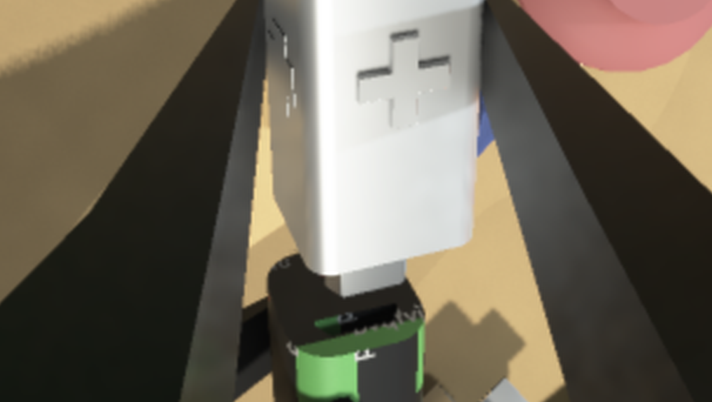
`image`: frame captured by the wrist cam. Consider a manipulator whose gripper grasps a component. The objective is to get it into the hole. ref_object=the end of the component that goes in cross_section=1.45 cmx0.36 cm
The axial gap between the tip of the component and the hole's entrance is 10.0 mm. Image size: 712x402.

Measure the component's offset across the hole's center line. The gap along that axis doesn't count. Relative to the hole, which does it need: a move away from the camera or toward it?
away
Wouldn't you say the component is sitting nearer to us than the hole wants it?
Yes
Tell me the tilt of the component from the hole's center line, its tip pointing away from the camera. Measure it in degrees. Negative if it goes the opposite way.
0.0
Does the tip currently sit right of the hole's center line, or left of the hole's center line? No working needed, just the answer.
right
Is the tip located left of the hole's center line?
no
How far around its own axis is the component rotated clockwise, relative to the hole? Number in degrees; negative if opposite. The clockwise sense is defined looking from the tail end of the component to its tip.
-1.1
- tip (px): (369, 283)
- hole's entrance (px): (359, 320)
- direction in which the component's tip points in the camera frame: [0.03, 0.92, 0.39]
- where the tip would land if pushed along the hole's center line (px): (369, 330)
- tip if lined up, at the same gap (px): (358, 274)
